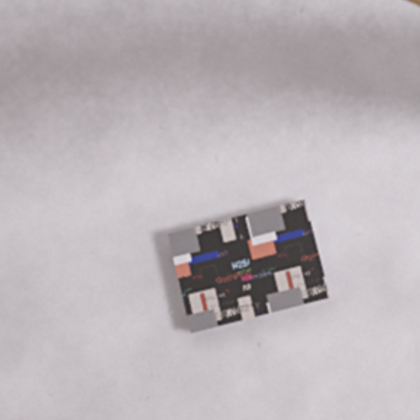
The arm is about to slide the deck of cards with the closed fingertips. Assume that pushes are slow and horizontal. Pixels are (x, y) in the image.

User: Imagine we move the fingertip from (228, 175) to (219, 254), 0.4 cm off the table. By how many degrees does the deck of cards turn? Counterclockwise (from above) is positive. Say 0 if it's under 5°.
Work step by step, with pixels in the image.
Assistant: In the image, it goes mostly down.
The center of mass is at (249, 265).
The push's line passes left of the center of mass.
Pushing down, left of the center of mass, turns it counterclockwise.
Answer: 22
